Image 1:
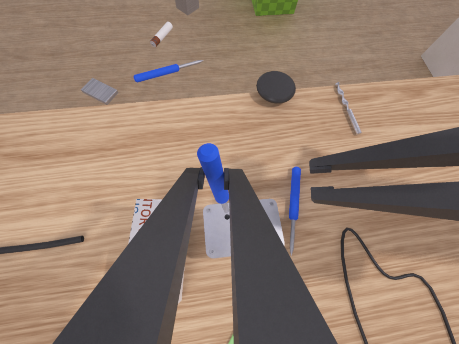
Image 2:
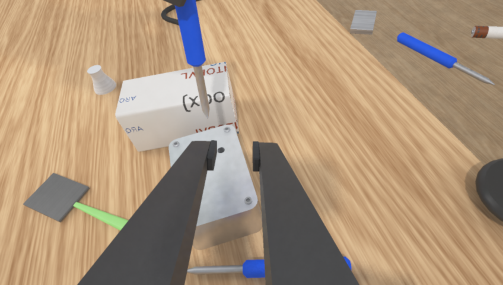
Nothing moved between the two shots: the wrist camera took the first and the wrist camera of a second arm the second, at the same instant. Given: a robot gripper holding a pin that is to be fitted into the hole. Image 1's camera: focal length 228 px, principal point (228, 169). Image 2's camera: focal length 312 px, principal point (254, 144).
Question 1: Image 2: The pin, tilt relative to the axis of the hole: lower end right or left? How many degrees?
left, 6 degrees
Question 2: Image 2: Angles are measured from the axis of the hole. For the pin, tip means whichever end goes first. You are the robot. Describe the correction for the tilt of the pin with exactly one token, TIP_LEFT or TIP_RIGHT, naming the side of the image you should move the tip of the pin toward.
TIP_RIGHT
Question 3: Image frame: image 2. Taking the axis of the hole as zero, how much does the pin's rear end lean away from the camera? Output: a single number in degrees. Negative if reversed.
6
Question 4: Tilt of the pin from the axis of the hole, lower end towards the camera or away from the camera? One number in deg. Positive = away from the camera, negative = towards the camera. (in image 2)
-6
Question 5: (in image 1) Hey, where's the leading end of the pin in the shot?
(227, 212)
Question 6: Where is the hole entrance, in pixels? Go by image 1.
(227, 216)
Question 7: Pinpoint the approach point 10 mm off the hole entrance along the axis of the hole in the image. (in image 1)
(227, 214)
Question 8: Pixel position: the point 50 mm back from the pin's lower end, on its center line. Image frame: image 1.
(219, 189)
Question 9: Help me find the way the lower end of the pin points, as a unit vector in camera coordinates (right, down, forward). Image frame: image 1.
[0.09, 0.45, 0.89]
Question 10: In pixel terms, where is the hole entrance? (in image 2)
(221, 150)
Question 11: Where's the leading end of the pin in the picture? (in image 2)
(207, 118)
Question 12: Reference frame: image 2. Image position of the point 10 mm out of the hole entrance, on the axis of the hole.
(217, 140)
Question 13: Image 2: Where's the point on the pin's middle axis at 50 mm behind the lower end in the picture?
(191, 35)
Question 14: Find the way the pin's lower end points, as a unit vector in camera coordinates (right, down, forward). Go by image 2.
[0.06, 0.75, 0.66]
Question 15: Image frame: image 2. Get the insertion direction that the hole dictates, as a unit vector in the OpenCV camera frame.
[0.13, 0.64, 0.76]
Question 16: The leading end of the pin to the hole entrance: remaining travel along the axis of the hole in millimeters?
29 mm
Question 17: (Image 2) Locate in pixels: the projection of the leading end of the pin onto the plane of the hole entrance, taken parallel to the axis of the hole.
(218, 149)
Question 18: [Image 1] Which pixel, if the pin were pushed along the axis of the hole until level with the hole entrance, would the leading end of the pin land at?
(226, 218)
